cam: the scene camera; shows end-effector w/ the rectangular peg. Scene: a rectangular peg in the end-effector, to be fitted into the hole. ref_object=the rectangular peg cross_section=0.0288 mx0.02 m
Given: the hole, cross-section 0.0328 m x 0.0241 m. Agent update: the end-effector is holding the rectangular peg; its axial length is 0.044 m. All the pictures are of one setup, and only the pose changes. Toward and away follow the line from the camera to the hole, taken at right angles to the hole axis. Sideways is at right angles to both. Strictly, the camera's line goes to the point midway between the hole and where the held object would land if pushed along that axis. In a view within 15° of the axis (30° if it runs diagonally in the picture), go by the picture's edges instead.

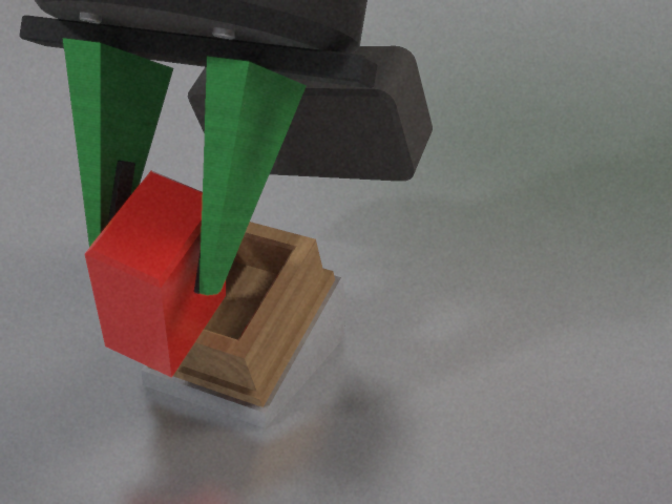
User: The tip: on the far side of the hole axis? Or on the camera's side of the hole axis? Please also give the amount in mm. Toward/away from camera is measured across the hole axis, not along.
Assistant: Camera's side, 8.1 mm

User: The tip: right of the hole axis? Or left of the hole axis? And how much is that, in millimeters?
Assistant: Left, 19.6 mm
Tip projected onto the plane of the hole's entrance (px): (169, 328)

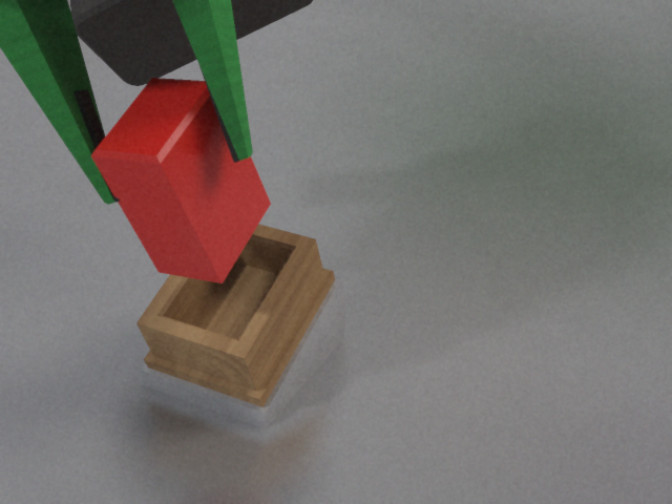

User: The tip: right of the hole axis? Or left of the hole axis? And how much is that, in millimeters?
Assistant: Right, 0.9 mm
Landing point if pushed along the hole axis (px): (231, 279)

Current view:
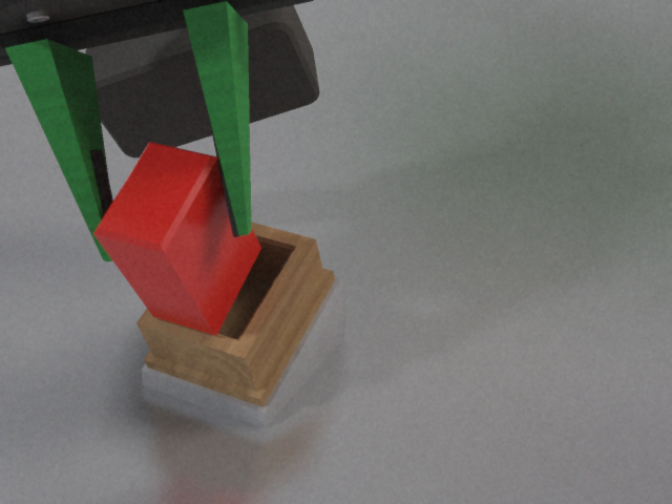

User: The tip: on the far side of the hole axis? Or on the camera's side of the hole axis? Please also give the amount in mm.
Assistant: Camera's side, 0.8 mm

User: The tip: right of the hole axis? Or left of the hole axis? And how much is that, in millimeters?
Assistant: Left, 5.2 mm
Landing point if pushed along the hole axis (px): (210, 288)

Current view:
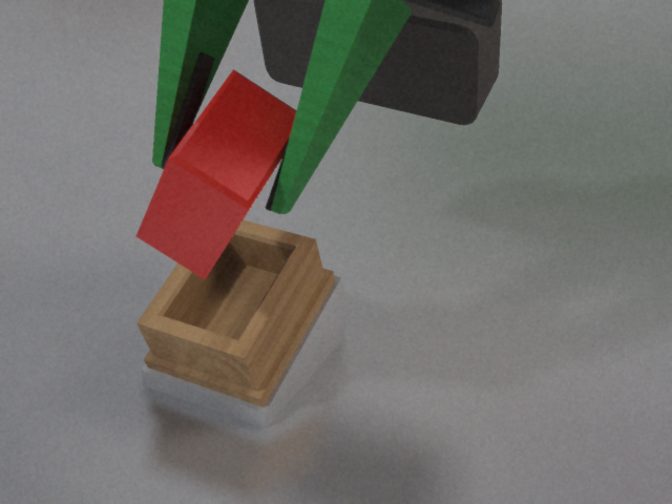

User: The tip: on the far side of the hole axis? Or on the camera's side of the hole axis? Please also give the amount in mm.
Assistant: Camera's side, 1.5 mm

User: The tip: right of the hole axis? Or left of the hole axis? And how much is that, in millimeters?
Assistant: Left, 1.7 mm
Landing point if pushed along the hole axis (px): (223, 286)

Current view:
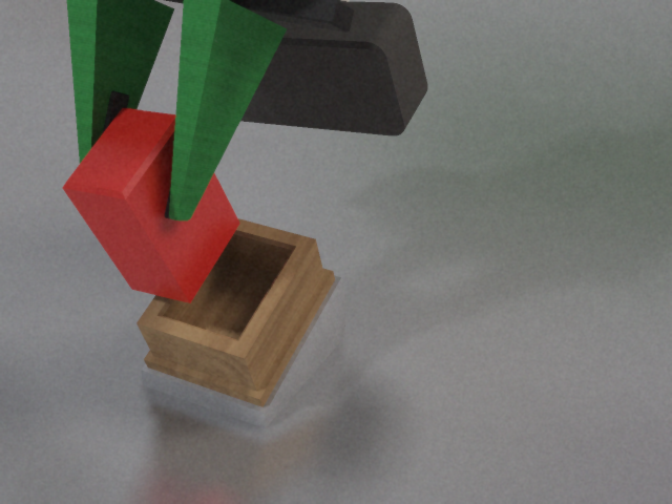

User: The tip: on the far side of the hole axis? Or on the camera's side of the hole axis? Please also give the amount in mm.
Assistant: Far side, 7.8 mm

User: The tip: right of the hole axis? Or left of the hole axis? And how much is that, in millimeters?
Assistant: Left, 8.1 mm
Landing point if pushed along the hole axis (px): (193, 271)

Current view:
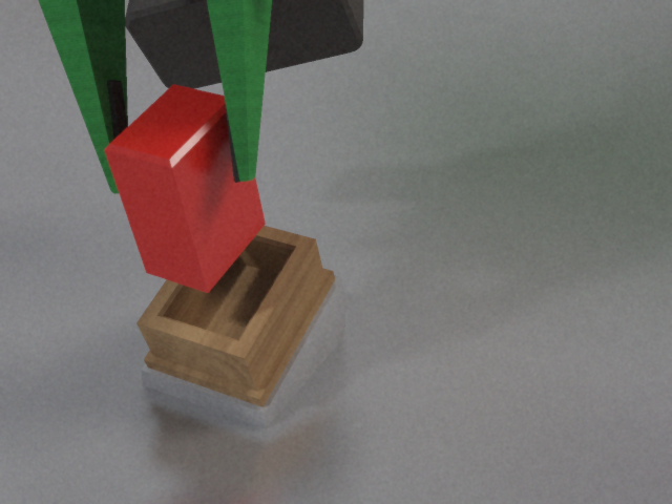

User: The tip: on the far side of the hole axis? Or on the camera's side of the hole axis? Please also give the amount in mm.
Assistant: Far side, 2.4 mm

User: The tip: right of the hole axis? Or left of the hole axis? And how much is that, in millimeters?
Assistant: Left, 2.4 mm
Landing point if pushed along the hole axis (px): (217, 277)

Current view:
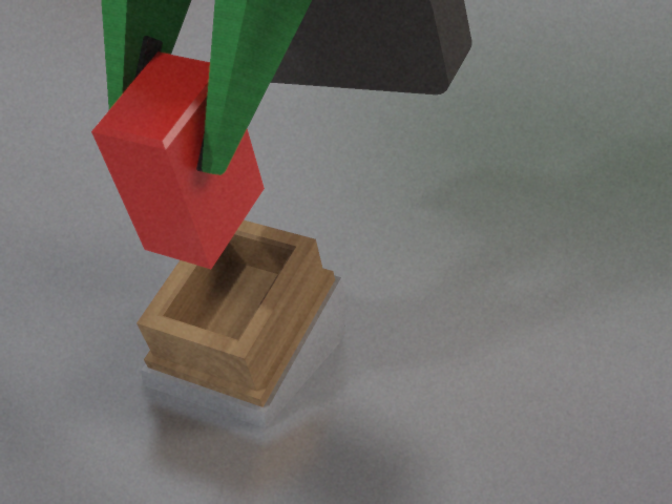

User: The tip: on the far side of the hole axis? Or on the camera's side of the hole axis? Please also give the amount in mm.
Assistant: 0.0 mm

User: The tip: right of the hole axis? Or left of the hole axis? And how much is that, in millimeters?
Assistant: 0.0 mm
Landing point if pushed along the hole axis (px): (227, 280)

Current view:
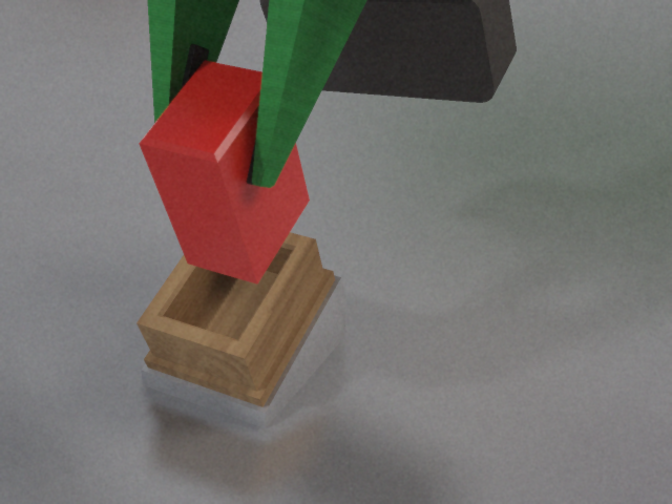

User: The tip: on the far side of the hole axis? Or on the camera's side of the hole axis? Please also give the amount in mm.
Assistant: Camera's side, 10.9 mm

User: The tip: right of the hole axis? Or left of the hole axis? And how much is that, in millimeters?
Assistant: Right, 9.6 mm
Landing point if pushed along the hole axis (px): (270, 297)
